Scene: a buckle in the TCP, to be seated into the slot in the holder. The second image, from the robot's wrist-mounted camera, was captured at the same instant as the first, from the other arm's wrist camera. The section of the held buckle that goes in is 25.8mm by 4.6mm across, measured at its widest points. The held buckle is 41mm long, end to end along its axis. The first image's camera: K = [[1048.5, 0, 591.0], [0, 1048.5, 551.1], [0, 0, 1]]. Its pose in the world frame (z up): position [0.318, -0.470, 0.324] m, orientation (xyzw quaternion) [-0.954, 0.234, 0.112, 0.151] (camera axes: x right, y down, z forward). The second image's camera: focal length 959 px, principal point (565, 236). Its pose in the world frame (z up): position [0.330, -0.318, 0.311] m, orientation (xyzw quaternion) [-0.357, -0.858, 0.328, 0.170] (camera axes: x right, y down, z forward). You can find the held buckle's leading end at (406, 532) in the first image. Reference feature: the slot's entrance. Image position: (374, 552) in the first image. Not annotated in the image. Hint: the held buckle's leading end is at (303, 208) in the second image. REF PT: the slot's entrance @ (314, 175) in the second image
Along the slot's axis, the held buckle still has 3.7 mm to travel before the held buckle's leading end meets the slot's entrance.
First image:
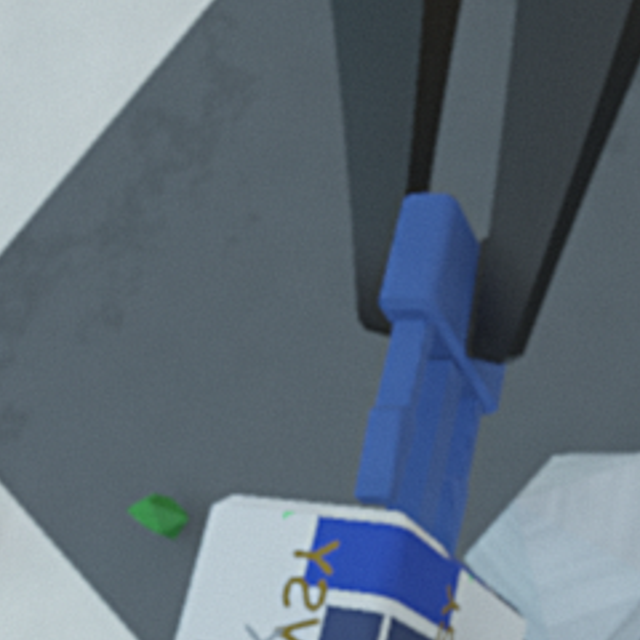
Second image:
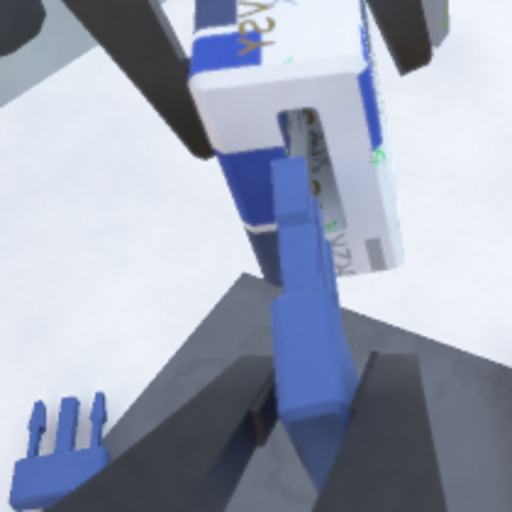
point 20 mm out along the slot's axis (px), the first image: (408, 405)
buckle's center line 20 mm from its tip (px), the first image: (436, 393)
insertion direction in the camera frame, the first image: [-0.17, 0.95, -0.25]
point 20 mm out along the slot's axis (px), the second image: (320, 279)
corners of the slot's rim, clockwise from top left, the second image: (274, 111), (316, 106), (348, 229), (312, 235)
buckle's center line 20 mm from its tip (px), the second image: (316, 320)
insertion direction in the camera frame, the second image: [-0.20, -0.76, 0.62]
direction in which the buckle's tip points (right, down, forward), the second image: [-0.24, -0.79, 0.56]
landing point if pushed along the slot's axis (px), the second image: (302, 190)
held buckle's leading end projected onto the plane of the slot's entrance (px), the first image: (400, 560)
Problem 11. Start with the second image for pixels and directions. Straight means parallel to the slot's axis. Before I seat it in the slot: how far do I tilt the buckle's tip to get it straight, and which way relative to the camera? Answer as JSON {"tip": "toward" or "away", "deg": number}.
{"tip": "away", "deg": 4}
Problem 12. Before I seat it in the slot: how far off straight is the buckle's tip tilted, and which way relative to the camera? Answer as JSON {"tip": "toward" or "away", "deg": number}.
{"tip": "toward", "deg": 4}
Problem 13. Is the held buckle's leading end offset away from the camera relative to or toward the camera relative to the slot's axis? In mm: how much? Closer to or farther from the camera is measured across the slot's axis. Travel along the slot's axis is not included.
3.2 mm away
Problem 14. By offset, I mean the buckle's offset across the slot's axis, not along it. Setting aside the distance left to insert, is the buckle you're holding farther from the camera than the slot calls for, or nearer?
Farther
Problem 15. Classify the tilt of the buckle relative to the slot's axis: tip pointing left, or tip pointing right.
left
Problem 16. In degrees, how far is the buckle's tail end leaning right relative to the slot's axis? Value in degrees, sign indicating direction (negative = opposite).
3
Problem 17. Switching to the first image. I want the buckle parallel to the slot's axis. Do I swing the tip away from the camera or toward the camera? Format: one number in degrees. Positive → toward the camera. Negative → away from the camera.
-5
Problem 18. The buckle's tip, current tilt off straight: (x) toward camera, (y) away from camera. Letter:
x
